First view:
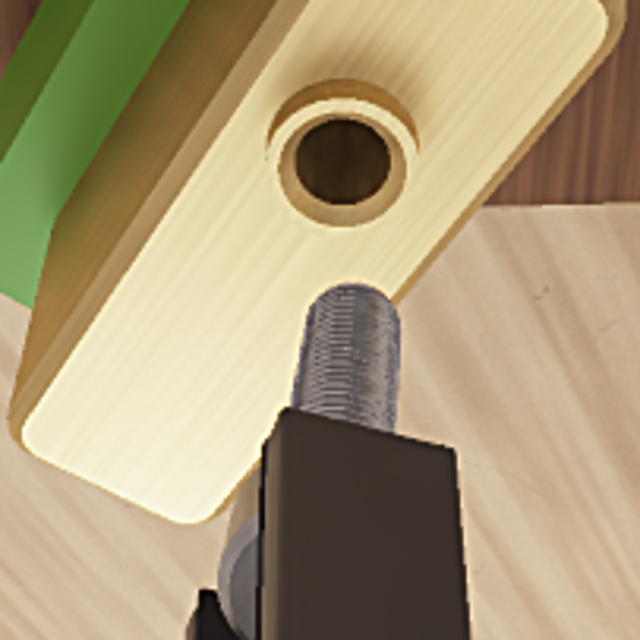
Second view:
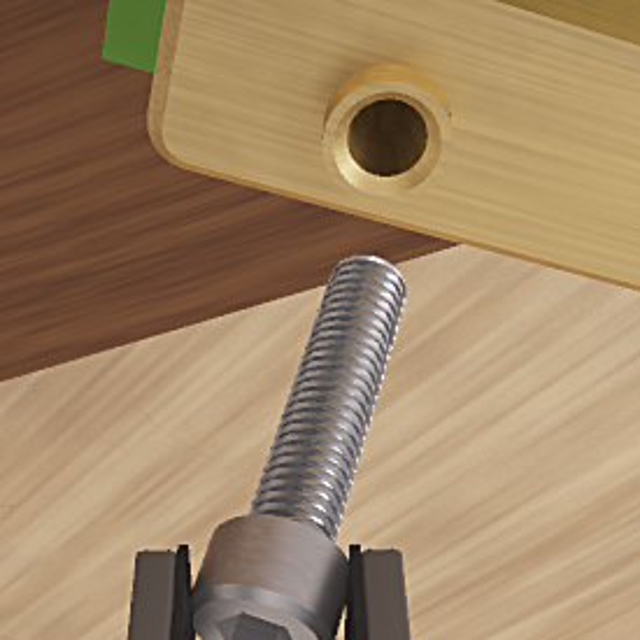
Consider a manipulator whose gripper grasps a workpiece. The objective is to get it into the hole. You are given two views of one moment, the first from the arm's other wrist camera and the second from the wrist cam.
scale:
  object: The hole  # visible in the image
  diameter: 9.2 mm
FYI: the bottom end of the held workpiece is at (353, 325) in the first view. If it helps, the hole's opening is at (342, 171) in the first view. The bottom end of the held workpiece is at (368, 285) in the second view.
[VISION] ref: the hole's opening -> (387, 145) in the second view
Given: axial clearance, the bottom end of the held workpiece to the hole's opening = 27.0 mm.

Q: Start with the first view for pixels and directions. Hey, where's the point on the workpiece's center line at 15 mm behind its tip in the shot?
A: (343, 403)

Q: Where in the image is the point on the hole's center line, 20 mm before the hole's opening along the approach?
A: (341, 293)

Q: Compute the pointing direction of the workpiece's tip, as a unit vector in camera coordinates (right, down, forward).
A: [0.05, -0.54, 0.84]

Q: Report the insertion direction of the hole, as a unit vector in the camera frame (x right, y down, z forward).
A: [0.00, -0.72, 0.69]

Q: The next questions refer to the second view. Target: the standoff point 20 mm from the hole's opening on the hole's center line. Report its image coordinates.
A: (388, 247)

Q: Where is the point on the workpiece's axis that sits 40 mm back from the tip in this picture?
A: (262, 619)

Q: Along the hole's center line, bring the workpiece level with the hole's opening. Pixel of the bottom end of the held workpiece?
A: (370, 142)

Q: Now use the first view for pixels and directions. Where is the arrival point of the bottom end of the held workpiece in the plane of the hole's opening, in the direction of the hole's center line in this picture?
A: (352, 154)

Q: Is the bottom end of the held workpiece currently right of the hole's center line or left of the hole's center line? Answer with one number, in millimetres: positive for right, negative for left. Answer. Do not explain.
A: 1

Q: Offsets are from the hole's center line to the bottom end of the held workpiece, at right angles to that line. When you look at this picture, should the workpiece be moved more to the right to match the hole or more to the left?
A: left

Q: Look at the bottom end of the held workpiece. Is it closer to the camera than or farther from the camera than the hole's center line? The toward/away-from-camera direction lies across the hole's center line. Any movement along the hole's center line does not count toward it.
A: Closer

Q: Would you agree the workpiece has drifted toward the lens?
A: Yes

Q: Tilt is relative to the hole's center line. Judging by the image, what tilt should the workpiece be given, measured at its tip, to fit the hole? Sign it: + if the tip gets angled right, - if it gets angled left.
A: -3°

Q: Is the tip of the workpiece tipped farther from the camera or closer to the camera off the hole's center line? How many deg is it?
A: Farther, 14 deg

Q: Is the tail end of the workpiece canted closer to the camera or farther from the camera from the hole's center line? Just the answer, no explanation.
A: Closer

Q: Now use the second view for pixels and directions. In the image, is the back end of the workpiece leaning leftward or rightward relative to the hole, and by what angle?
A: Leftward, 12°

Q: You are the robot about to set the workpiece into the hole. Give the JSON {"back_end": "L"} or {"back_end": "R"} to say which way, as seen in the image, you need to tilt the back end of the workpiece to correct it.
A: {"back_end": "R"}
